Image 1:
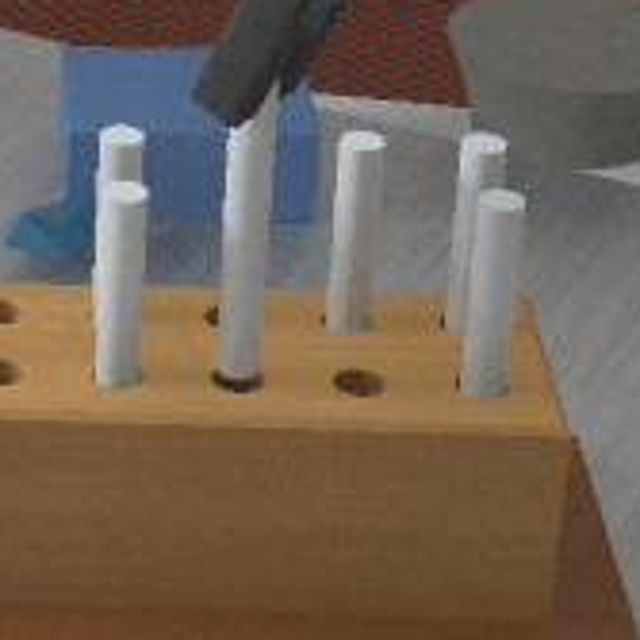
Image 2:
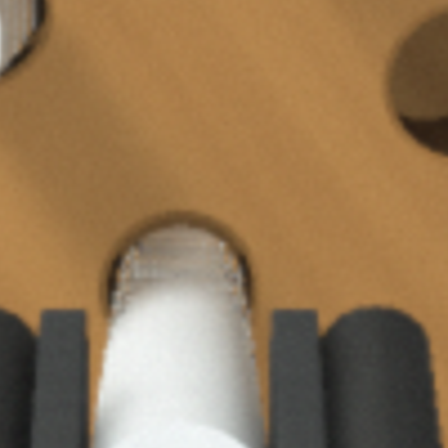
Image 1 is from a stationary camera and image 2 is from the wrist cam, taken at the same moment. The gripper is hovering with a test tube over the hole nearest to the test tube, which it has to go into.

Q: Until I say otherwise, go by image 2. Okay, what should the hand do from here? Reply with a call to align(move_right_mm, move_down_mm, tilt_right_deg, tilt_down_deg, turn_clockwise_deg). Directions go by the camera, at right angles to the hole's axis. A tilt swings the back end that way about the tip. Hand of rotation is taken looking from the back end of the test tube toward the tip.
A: align(0.0, 0.4, 0, 0, 0)
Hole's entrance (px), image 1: (238, 377)
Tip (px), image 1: (236, 369)
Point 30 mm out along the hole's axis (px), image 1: (246, 247)
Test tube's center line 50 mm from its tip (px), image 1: (251, 148)
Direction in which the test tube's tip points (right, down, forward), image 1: [0.03, 0.90, 0.44]
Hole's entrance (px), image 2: (180, 291)
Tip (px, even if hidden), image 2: (180, 288)
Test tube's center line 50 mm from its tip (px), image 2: (179, 416)
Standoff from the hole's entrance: 1.9 mm
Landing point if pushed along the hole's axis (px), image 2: (180, 285)
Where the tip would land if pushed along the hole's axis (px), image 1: (236, 377)
